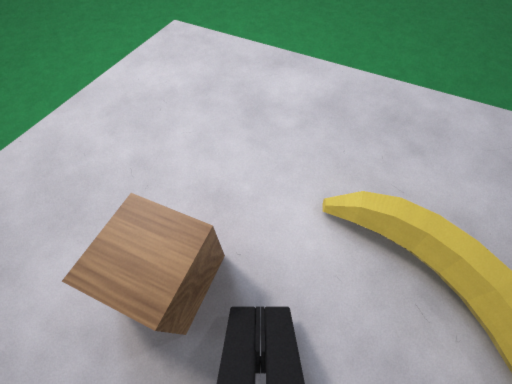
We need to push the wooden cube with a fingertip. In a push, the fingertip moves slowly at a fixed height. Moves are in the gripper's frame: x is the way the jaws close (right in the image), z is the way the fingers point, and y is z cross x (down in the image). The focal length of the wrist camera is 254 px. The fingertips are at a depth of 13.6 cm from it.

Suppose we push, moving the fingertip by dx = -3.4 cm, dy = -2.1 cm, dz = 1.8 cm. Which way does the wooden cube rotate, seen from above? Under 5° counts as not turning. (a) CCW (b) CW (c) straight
a
